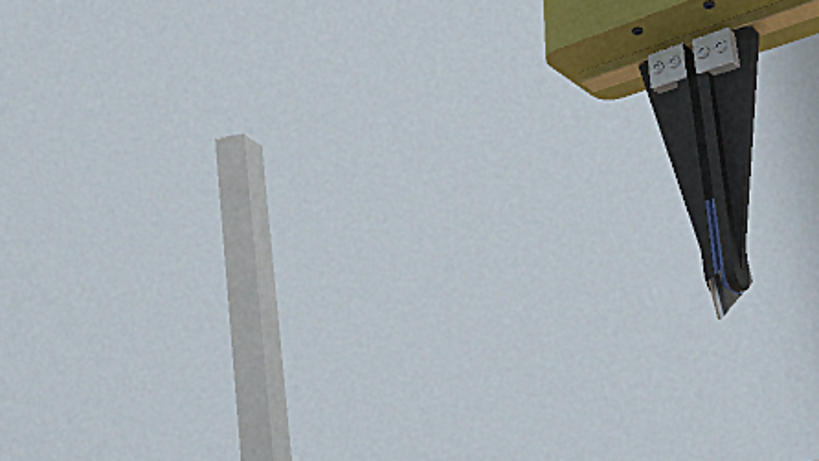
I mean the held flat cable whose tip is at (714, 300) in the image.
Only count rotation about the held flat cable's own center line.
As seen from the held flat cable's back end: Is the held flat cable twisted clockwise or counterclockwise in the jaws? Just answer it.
Counterclockwise

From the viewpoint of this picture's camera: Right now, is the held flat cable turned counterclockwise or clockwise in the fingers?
Clockwise
